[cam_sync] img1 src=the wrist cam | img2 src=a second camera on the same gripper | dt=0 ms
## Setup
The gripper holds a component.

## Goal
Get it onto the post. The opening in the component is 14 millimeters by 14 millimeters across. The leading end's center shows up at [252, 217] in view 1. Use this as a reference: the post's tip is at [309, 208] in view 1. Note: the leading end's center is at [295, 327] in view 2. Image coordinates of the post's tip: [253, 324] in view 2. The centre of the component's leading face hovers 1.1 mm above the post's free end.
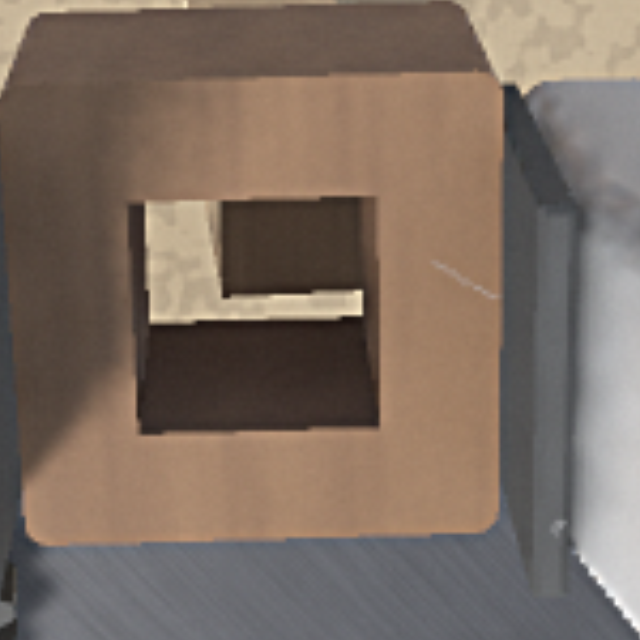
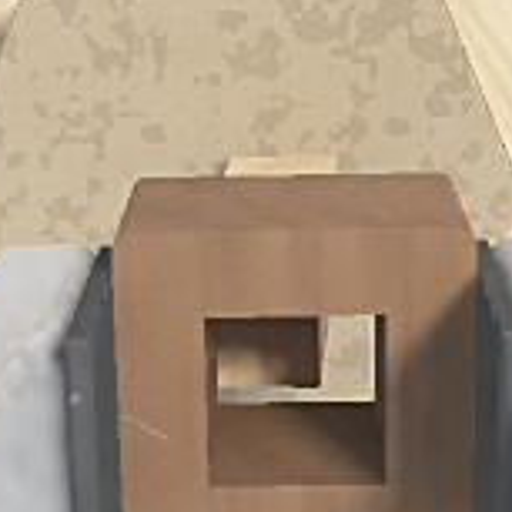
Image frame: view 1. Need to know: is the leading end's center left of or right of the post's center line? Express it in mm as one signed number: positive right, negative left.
-4
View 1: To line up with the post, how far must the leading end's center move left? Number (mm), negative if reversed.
-4
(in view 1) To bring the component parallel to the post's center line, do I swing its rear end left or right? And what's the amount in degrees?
4 degrees right
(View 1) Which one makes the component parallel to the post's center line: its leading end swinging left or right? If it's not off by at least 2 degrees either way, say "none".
Left
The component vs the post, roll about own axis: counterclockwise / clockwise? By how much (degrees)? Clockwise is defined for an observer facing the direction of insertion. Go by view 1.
0 degrees
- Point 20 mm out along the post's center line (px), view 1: [344, 309]
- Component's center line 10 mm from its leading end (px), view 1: [254, 266]
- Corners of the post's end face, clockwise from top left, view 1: [216, 124], [398, 116], [399, 288], [222, 298]
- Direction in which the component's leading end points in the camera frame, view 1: [-0.01, -0.35, 0.94]
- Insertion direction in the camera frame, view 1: [-0.08, -0.34, 0.94]
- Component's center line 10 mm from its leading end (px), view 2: [295, 364]
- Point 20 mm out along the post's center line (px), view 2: [231, 403]
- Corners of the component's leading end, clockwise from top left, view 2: [131, 176], [453, 171], [451, 471], [144, 476]
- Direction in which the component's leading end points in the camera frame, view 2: [0.01, -0.26, 0.97]
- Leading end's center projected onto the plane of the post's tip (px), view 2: [295, 323]
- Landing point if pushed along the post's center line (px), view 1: [251, 212]
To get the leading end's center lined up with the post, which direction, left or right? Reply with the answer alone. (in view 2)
Left
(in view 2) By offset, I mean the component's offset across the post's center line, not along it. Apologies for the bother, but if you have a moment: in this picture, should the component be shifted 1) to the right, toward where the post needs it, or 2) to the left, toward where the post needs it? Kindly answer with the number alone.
2
